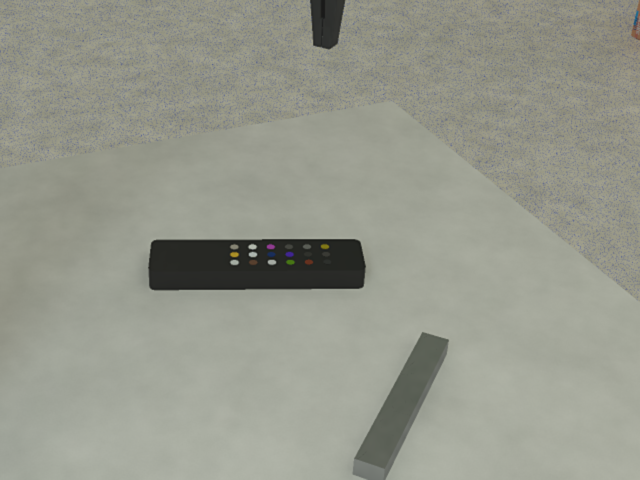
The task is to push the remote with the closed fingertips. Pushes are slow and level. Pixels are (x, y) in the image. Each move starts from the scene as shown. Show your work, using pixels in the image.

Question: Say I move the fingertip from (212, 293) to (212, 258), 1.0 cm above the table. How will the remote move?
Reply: Center of mass: (257, 264)
Looking along the push, its line passes 3.9 cm left of the center of mass.
Pushing on the left turns it clockwise.
Answer: It slides, and turns clockwise by about 25° (seen from above).

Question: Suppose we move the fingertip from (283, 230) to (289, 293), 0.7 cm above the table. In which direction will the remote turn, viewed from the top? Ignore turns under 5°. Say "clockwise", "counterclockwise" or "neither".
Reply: Center of mass: (257, 264)
Looking along the push, its line passes 2.6 cm left of the center of mass.
Pushing on the left turns it clockwise.
Answer: clockwise

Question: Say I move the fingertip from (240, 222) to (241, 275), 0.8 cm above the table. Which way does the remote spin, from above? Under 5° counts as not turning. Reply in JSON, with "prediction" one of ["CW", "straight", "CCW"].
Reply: Center of mass: (257, 264)
Looking along the push, its line passes 1.4 cm right of the center of mass.
Pushing on the right turns it counterclockwise.
Answer: {"prediction": "CCW"}
